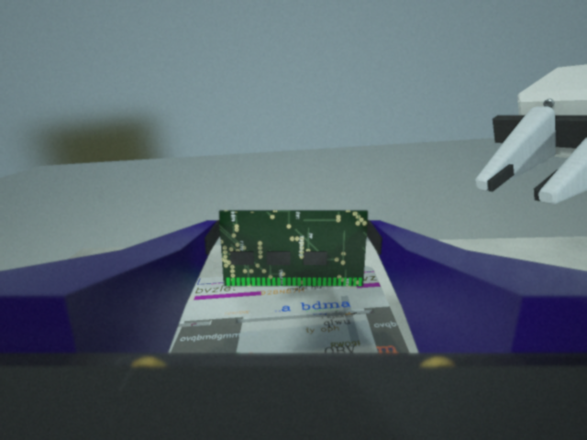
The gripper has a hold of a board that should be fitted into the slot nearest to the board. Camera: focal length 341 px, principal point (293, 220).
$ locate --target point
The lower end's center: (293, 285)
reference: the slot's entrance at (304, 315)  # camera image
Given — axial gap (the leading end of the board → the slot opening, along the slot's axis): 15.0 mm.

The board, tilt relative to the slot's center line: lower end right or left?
Left
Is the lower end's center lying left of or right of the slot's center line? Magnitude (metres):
0.003 m left
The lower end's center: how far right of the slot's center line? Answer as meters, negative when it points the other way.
-0.003
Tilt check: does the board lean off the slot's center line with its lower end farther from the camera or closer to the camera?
Closer
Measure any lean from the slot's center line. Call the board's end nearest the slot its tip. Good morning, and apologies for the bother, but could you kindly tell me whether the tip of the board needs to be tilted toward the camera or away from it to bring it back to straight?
Away
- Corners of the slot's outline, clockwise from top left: (237, 318), (371, 308), (372, 312), (237, 322)
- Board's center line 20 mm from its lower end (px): (293, 238)
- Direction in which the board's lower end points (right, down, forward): [0.00, 0.96, 0.29]
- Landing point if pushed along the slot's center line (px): (296, 316)
